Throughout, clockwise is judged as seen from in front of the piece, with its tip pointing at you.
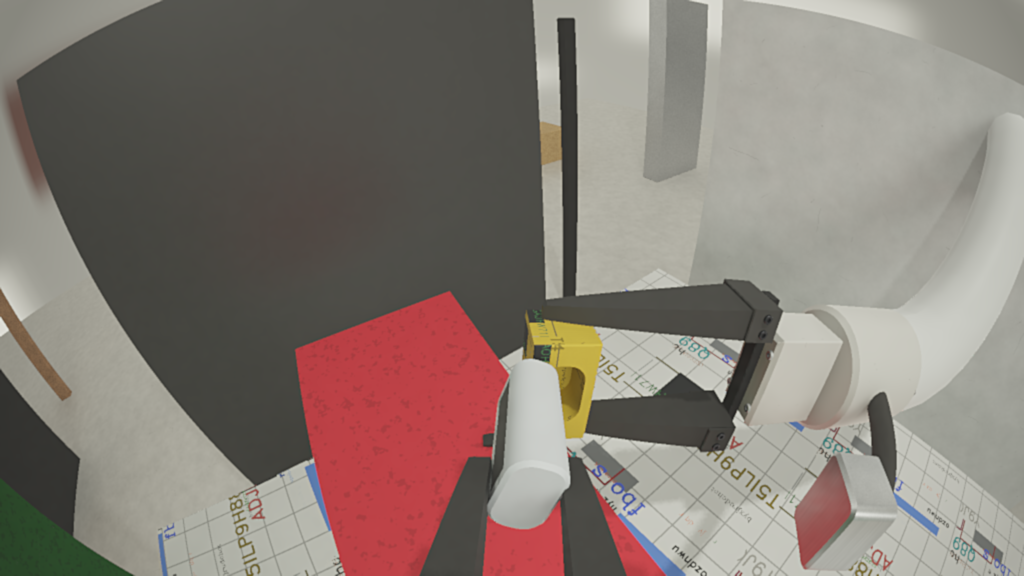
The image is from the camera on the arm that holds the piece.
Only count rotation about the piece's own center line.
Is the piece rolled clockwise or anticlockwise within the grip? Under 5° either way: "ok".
Anticlockwise
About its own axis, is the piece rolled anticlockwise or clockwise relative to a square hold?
Anticlockwise
